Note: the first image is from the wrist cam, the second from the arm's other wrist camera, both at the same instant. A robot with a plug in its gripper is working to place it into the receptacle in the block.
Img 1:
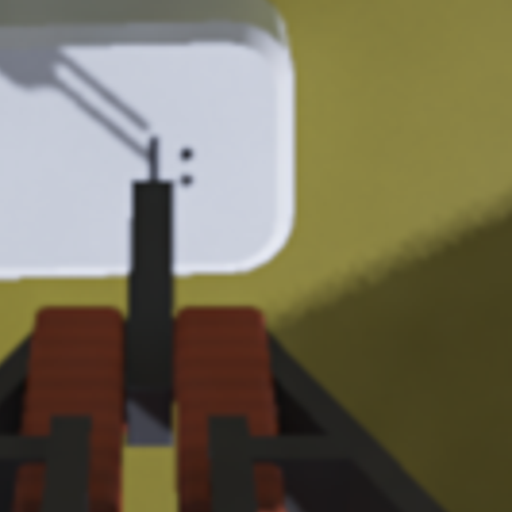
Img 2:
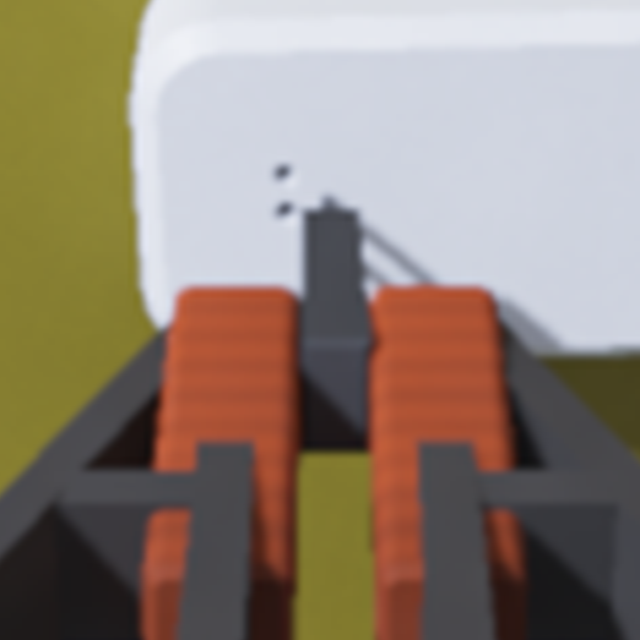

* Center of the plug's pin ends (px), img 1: (154, 151)
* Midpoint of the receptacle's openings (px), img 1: (185, 167)
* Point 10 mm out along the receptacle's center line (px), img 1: (187, 219)
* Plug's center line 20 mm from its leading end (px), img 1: (151, 303)
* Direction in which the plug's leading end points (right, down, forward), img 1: [0.02, -0.64, 0.77]
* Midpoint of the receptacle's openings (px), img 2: (285, 193)
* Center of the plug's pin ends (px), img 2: (328, 222)
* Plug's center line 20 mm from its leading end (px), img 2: (333, 320)
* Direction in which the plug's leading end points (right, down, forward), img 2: [-0.02, -0.28, 0.96]
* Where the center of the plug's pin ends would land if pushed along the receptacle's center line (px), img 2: (328, 218)
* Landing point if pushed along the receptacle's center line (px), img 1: (154, 149)
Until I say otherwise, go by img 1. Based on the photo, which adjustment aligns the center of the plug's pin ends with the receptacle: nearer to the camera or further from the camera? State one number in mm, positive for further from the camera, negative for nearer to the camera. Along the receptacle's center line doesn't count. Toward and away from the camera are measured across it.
1.7
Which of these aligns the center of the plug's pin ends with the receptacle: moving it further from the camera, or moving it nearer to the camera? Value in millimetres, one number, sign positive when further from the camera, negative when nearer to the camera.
1.7
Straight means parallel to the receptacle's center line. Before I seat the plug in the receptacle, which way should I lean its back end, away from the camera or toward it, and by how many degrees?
Toward the camera, by 11 degrees.
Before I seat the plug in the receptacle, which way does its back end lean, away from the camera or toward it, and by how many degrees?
Away from the camera, by 11 degrees.
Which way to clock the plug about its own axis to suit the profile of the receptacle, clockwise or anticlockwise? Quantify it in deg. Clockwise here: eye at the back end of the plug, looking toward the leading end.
1° anticlockwise
